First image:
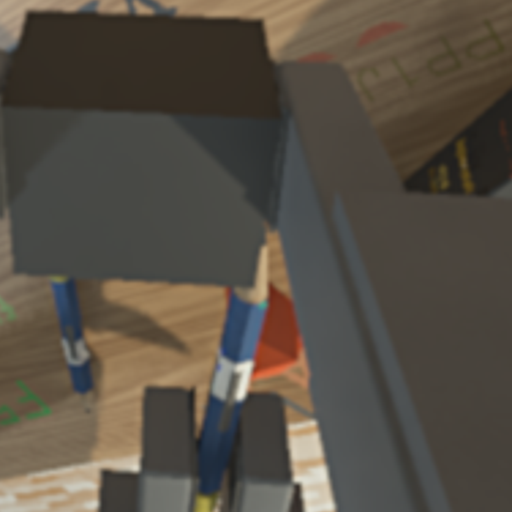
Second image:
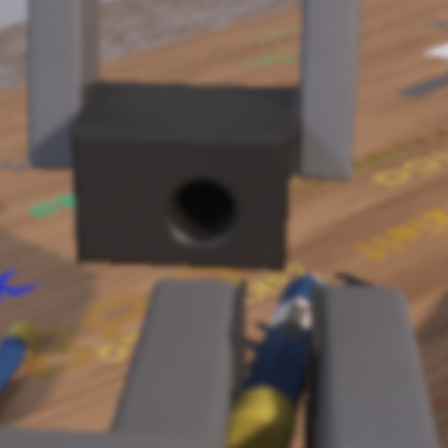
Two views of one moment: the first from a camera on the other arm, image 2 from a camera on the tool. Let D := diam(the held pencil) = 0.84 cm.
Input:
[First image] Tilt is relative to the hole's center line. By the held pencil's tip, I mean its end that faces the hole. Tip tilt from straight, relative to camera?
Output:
10° away from the camera.
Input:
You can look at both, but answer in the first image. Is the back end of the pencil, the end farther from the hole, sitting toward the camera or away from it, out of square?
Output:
Toward the camera
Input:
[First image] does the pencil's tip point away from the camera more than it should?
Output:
yes
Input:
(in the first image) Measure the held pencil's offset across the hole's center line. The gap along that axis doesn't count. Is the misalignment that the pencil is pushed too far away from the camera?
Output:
Yes
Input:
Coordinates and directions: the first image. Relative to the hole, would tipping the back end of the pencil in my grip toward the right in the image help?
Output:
Yes
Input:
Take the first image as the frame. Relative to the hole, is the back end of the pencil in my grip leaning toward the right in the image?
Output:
No
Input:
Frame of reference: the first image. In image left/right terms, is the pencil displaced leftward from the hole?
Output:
No
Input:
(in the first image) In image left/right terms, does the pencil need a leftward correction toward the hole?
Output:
Yes
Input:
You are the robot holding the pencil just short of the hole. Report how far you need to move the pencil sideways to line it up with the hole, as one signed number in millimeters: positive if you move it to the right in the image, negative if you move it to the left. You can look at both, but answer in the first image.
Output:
-21 mm
